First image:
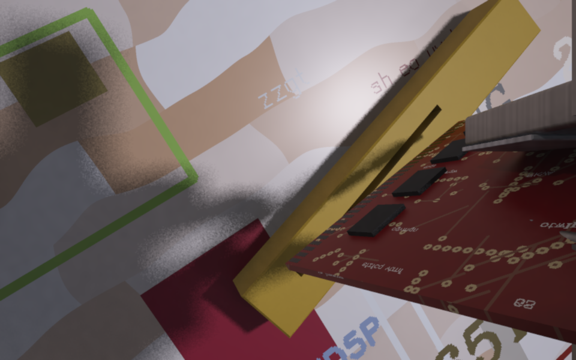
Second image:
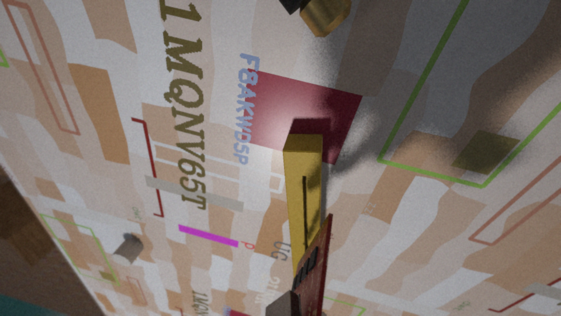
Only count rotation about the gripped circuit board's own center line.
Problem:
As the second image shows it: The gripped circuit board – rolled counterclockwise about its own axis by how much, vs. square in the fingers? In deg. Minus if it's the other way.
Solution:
31
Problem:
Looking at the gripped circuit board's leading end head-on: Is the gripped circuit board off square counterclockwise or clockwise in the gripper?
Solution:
clockwise
